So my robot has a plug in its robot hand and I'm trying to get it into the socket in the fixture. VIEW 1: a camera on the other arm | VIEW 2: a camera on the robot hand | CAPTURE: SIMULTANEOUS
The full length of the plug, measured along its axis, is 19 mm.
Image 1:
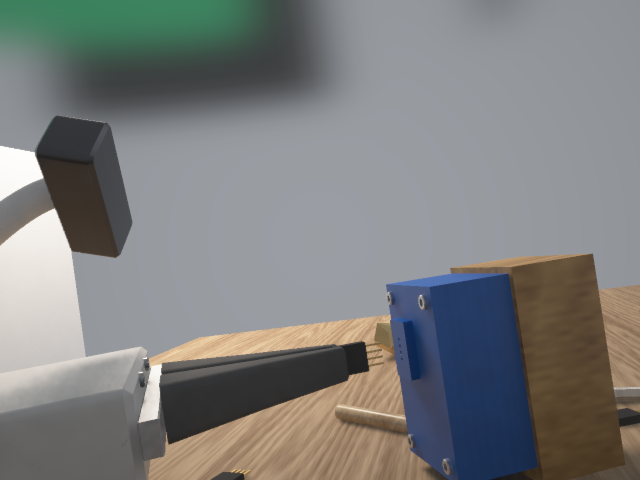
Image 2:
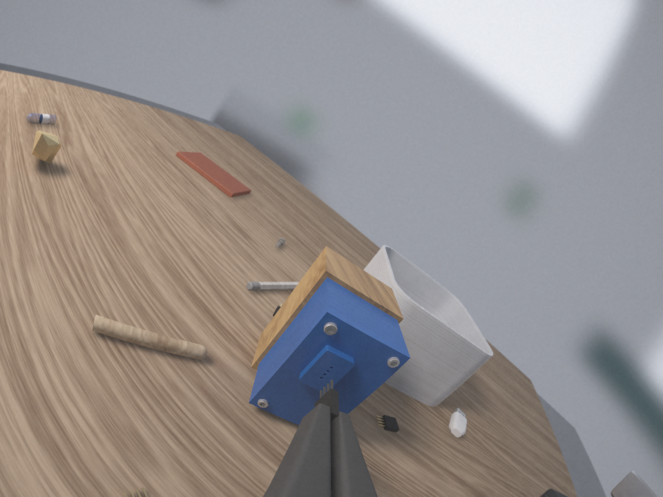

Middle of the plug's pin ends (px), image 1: (382,352)
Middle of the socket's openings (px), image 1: (400,349)
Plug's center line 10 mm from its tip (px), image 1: (357,357)
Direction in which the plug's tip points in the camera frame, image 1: [0.96, -0.14, 0.24]
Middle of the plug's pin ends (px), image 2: (326,385)
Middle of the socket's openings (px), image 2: (326,373)
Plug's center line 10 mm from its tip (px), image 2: (326,403)
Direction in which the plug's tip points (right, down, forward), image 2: [-0.01, -0.36, 0.93]
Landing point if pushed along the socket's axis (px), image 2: (326,373)
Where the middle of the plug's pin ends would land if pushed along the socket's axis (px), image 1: (400,349)

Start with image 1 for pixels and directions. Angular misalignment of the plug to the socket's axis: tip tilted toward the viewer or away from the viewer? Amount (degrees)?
0°

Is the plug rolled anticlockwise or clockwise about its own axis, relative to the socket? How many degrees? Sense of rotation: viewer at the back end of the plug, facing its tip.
0°
